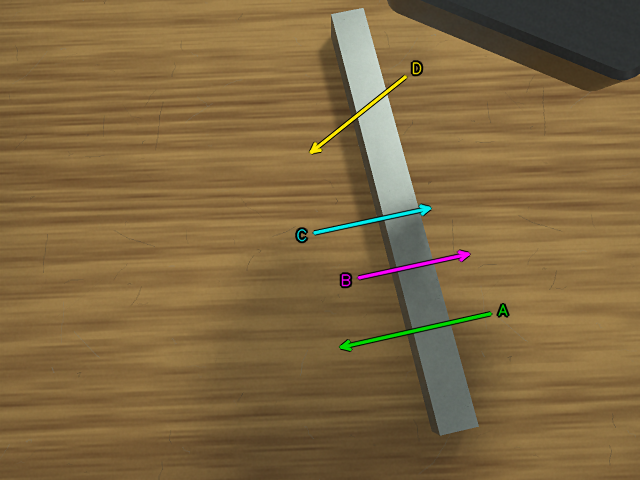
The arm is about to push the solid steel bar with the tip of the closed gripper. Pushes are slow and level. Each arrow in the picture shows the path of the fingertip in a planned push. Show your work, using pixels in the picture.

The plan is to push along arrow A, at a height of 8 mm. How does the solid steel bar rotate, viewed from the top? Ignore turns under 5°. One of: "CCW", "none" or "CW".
Center of mass: [395, 206]
Path: [490, 313] to [341, 347]
Looking along the push, its line passes 79 mm left of the center of mass.
Pushing on the left turns it clockwise.
Answer: CW
